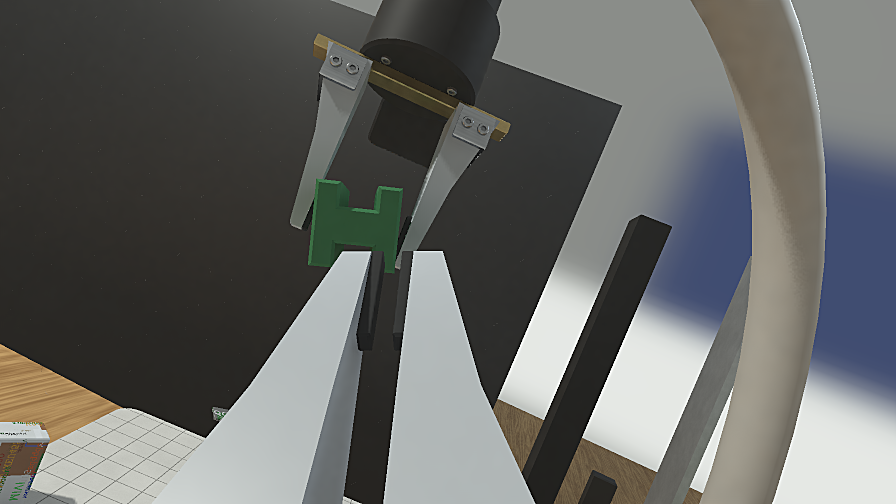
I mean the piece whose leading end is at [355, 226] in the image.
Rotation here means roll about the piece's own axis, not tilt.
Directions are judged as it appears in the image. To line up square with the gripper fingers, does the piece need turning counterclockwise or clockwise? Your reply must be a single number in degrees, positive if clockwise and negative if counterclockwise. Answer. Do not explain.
17
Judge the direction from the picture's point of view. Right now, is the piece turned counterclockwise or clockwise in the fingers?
Counterclockwise
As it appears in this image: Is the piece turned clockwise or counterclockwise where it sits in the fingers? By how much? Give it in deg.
17° counterclockwise
